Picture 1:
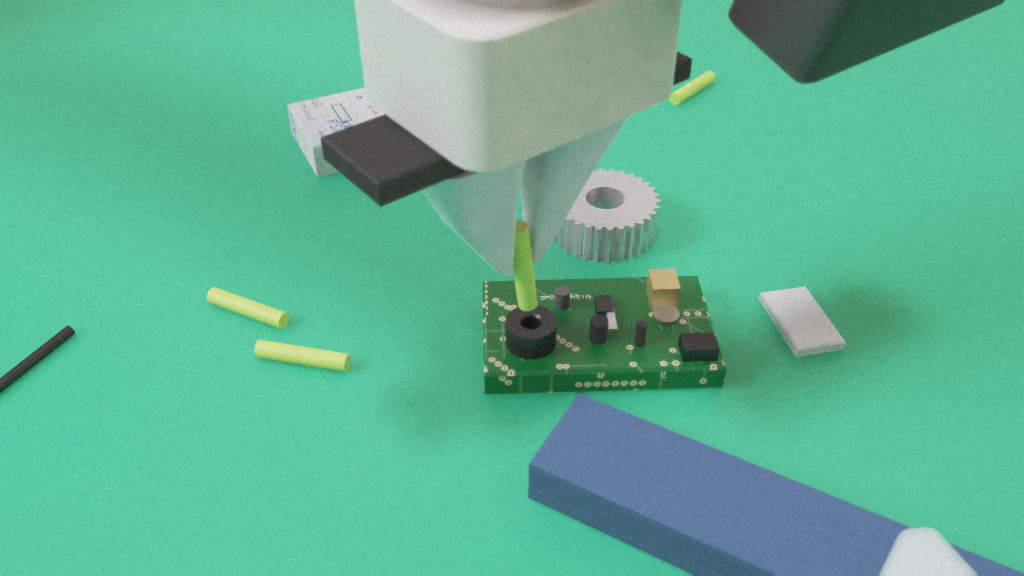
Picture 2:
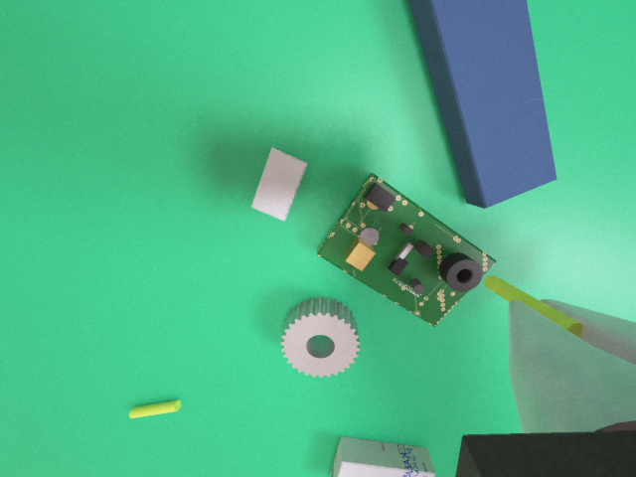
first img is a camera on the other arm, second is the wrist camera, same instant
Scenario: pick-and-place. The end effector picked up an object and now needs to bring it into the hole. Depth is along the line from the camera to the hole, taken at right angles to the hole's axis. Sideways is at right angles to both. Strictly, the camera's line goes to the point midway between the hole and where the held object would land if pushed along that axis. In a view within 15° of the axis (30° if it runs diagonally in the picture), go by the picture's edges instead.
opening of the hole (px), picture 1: [531, 321]
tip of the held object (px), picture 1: [528, 304]
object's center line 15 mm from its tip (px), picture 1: [522, 263]
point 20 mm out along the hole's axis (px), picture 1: [531, 265]
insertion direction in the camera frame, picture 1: [0.01, 0.77, 0.63]
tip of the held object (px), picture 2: [490, 281]
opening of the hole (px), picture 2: [464, 276]
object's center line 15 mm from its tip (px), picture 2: [528, 304]
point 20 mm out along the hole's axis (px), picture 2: [497, 304]
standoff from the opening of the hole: 1.01 cm
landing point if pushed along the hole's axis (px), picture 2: [474, 269]
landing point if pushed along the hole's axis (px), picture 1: [527, 332]
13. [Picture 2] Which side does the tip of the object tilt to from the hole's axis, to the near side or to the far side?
near side
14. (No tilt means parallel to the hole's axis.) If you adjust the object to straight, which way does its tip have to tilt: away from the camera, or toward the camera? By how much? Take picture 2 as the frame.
Away from the camera, 6 degrees
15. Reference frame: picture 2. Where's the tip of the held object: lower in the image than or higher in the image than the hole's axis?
higher
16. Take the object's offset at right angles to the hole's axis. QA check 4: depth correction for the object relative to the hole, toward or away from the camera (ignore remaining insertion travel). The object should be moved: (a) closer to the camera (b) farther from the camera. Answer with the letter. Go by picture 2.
a
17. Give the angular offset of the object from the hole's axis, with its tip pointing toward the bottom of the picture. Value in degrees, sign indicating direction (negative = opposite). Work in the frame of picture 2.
5
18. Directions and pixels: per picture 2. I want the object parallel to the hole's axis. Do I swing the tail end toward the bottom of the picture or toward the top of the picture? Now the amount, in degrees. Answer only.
5° down
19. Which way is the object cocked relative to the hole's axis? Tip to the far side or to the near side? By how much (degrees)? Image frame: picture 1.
5° to the far side
